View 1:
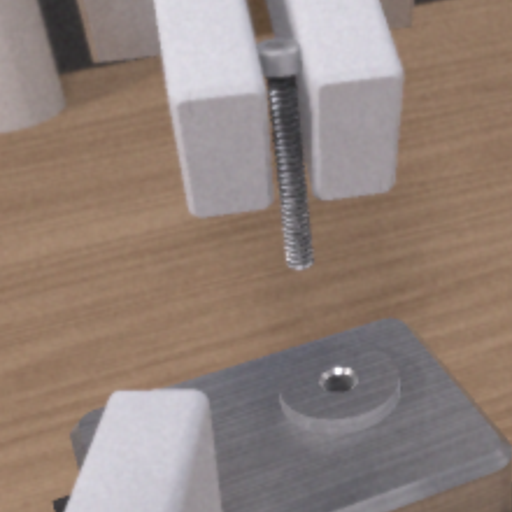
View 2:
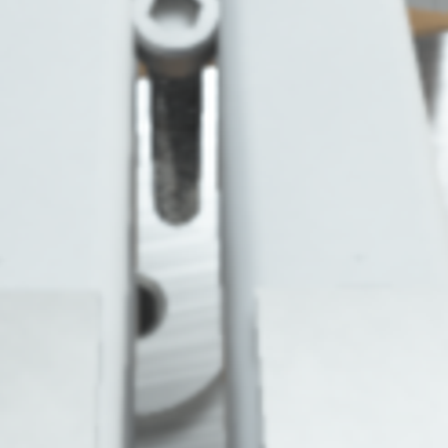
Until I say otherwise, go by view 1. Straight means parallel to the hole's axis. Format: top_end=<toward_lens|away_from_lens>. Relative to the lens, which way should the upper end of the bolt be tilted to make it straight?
top_end=toward_lens

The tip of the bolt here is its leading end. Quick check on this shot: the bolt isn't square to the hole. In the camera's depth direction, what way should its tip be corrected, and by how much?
Away from the camera, 3°

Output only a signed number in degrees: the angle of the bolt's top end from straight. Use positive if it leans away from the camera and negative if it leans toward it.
3

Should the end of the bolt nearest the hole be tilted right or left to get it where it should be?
right

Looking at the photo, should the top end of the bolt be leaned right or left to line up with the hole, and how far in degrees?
Left, 2°

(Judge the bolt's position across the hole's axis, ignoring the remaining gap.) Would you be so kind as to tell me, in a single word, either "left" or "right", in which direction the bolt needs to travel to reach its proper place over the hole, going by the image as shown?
right

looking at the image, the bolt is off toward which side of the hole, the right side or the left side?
the left side
